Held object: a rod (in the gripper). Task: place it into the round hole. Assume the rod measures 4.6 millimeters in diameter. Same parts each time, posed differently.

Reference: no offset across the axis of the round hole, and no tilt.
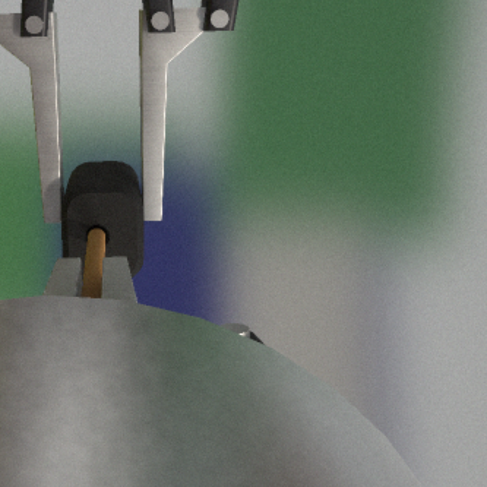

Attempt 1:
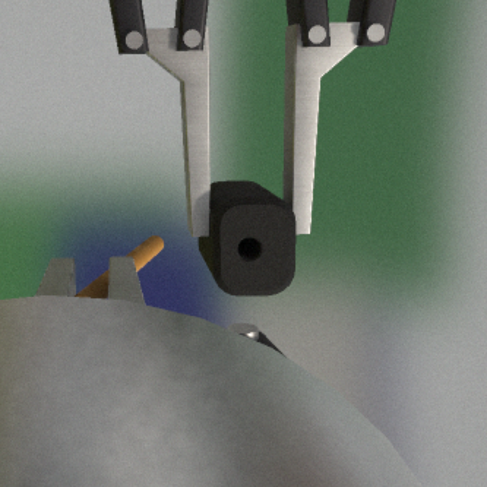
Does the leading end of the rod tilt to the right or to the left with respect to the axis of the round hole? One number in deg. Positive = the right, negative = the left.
+18

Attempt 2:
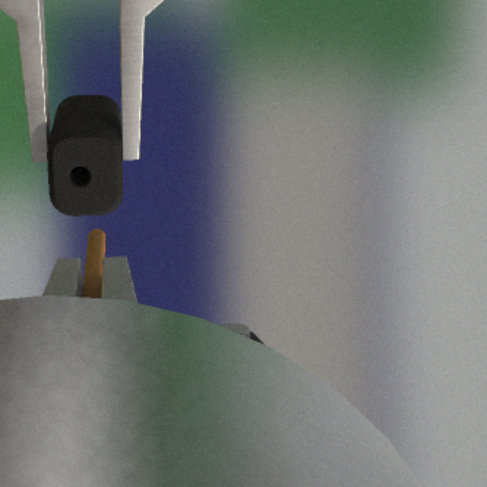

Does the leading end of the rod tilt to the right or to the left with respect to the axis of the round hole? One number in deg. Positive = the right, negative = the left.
+1

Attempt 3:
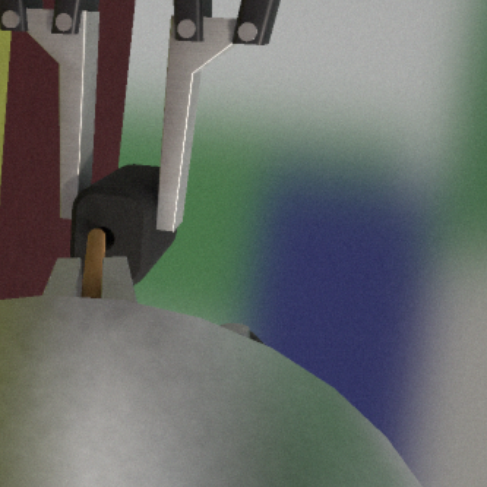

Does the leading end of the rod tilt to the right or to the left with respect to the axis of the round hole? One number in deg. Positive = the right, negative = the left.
-15

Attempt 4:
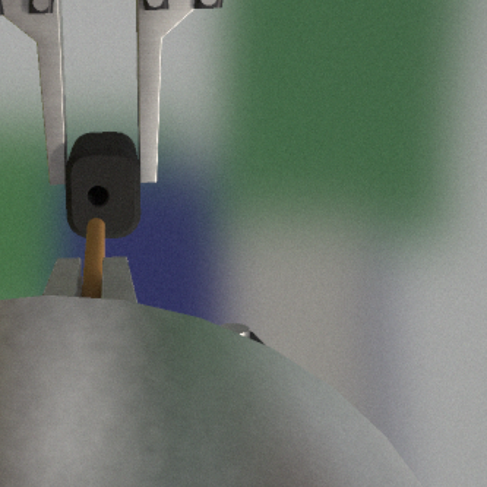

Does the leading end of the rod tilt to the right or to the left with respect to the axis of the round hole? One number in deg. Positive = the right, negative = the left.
0

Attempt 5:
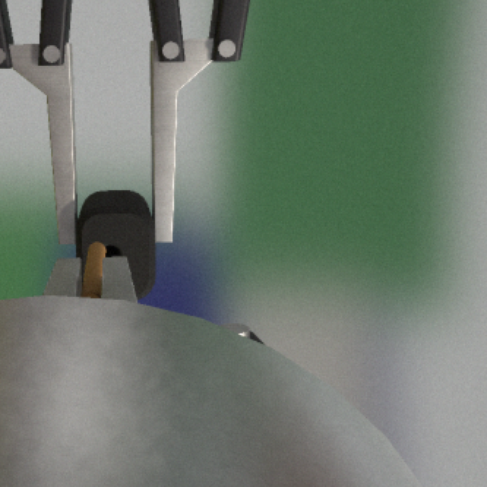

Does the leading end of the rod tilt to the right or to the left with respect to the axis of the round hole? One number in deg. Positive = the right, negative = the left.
0

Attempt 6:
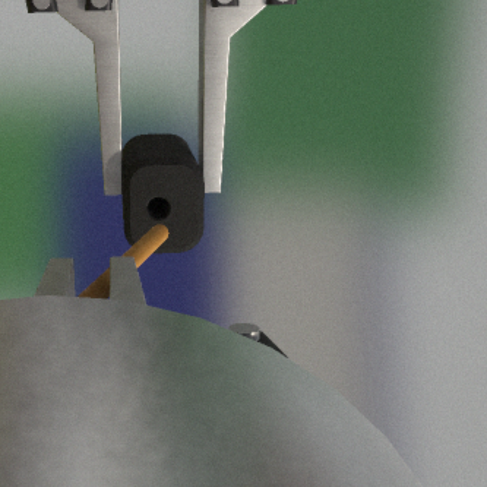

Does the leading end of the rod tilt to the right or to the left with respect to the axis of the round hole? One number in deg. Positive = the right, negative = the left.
+19
